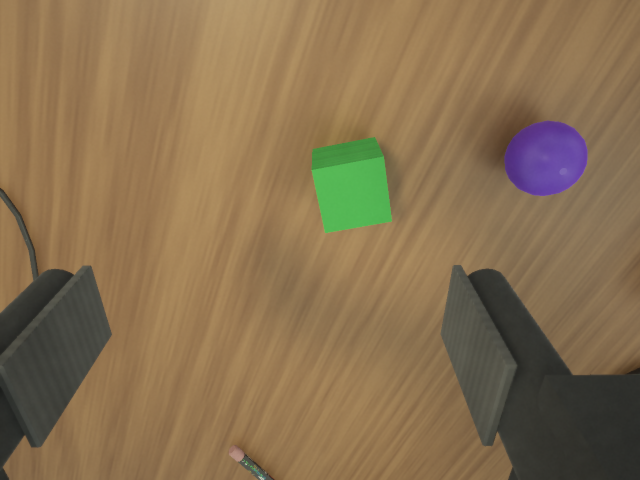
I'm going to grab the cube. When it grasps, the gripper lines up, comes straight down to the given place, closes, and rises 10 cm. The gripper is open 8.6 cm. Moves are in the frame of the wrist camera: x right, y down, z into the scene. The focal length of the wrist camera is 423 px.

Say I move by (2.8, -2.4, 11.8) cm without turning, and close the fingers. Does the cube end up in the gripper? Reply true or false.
false

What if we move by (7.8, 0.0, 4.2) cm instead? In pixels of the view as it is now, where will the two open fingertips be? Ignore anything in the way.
(388, 283) and (633, 283)

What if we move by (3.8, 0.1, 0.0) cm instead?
(255, 304) and (597, 304)

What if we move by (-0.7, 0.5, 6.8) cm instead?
(171, 289) and (380, 289)

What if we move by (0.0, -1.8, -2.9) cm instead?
(22, 223) and (491, 223)

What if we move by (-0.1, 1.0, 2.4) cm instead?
(140, 323) and (420, 322)

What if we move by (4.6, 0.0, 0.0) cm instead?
(288, 300) and (630, 300)

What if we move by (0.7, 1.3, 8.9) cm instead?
(216, 300) and (403, 300)
